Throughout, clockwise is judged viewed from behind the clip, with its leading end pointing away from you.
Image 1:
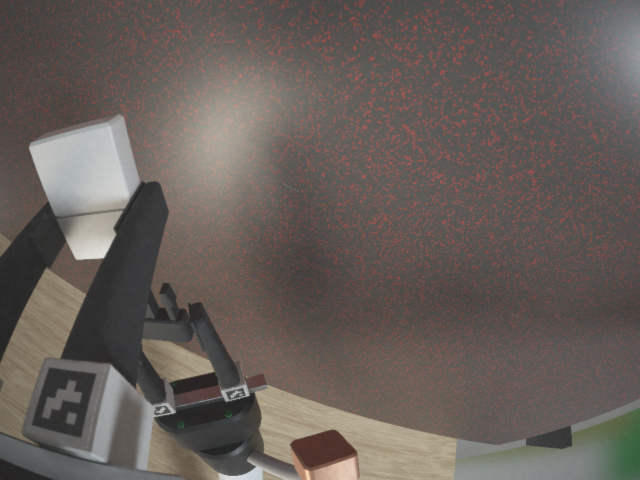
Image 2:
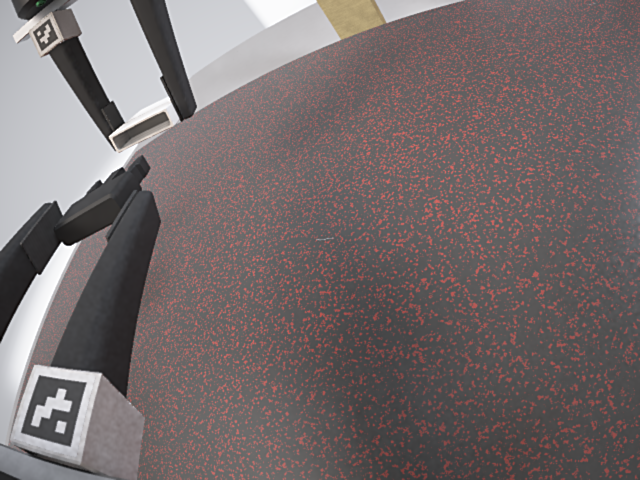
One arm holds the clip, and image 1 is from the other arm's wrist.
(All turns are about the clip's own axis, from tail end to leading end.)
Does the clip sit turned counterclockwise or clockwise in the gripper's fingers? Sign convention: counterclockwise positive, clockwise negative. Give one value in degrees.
+19
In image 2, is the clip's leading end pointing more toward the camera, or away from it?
away
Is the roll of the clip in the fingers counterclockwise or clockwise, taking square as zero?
counterclockwise
